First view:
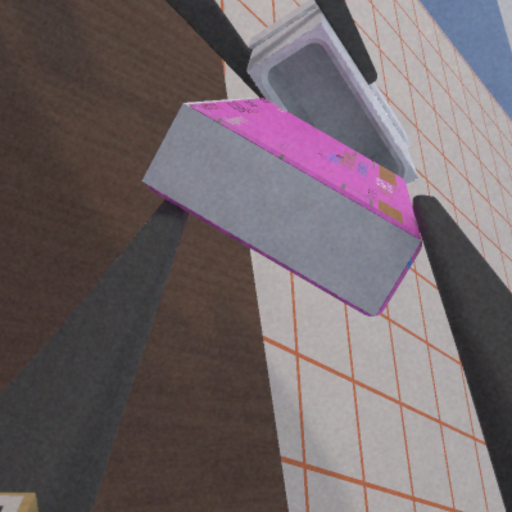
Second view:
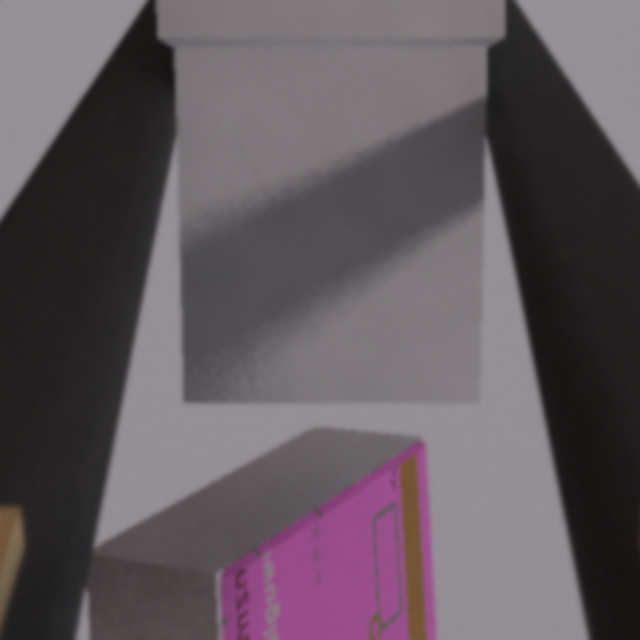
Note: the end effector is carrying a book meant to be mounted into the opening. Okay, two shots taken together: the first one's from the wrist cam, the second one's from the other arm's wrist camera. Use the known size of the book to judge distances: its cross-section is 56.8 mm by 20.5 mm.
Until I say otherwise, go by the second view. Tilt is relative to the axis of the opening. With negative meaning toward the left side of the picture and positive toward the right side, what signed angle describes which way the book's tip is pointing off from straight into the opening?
-3°

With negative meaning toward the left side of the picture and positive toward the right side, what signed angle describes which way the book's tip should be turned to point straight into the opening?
+3°

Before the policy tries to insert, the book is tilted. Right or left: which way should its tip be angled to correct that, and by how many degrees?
Right, 3 degrees

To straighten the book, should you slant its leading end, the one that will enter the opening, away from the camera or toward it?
toward

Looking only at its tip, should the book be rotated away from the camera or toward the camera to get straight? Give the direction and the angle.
Toward the camera, 15°

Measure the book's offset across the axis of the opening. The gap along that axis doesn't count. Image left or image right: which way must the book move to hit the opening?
Image right

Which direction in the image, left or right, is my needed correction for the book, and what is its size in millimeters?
Right, 7.6 mm
